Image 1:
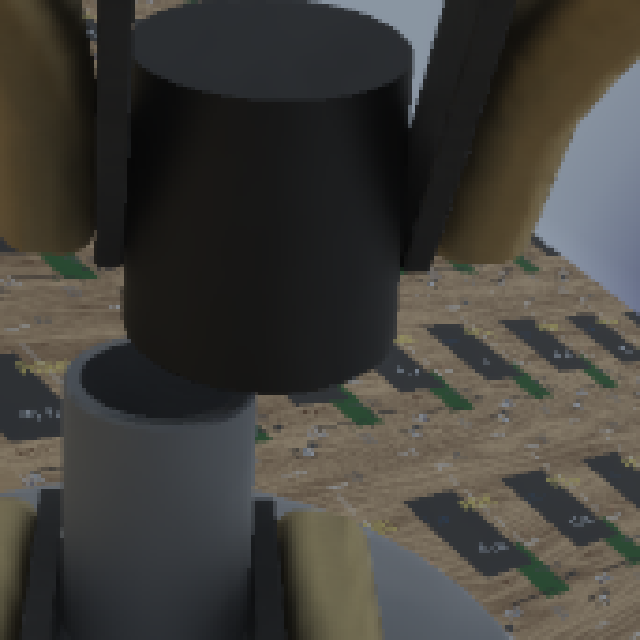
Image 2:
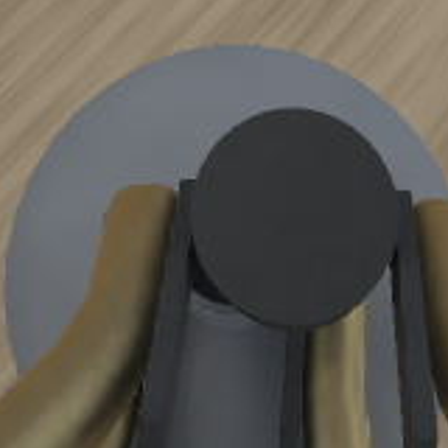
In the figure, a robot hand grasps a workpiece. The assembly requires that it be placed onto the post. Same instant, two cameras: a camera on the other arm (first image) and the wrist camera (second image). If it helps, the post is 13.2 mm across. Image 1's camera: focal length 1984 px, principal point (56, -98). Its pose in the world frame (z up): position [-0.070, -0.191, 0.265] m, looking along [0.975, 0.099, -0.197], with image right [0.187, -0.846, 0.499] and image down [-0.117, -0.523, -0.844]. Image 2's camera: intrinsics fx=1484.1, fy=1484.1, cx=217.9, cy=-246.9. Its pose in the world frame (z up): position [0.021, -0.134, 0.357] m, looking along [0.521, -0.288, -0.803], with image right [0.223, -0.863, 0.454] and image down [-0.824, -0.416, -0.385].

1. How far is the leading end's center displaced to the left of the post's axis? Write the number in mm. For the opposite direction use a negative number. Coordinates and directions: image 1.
-6.5
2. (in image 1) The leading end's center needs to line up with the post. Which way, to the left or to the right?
Left
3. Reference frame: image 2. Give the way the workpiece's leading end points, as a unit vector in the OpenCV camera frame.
[0.05, 0.39, 0.92]
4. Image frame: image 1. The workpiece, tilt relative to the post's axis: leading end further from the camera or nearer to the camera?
Further
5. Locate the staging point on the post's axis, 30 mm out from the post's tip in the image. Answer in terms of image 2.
(216, 204)
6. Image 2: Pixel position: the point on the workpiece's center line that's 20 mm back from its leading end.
(294, 213)
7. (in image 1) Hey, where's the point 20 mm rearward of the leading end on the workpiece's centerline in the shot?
(269, 48)
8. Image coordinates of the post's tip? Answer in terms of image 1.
(159, 378)
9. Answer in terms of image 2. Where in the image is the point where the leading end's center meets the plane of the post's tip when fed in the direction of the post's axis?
(293, 238)
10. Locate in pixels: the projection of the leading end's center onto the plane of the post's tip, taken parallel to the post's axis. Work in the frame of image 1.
(256, 370)
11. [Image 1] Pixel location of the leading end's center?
(258, 324)
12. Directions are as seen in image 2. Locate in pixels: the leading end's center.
(293, 233)
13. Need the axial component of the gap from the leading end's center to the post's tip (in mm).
3.4 mm
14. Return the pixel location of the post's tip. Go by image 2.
(228, 249)
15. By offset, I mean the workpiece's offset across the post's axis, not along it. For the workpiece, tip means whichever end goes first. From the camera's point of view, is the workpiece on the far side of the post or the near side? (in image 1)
The far side
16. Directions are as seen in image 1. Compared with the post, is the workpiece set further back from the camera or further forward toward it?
Further back
